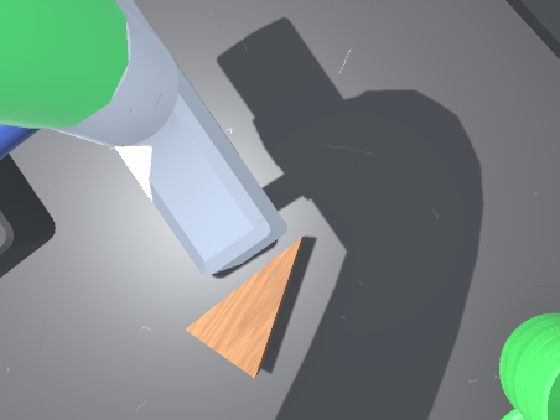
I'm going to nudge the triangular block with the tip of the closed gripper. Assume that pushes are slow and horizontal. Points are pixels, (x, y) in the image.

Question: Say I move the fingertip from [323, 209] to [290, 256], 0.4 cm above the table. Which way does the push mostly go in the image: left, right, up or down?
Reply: down

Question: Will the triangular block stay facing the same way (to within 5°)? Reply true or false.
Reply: true
